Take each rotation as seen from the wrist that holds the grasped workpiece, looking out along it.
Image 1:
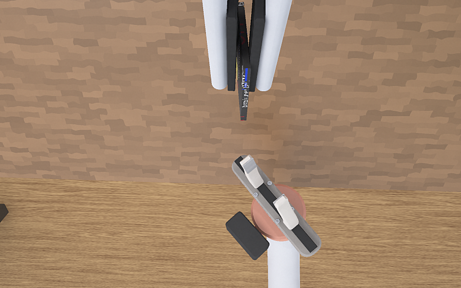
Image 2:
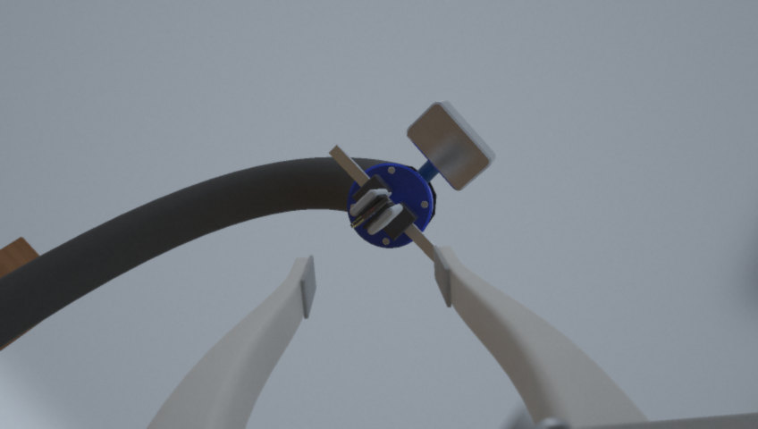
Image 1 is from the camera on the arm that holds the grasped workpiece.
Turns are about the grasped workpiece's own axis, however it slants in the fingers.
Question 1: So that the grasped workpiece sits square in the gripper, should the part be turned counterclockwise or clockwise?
clockwise

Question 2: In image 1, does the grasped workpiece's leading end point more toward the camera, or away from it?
away

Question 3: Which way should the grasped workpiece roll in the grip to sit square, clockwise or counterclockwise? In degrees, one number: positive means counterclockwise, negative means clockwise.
-6
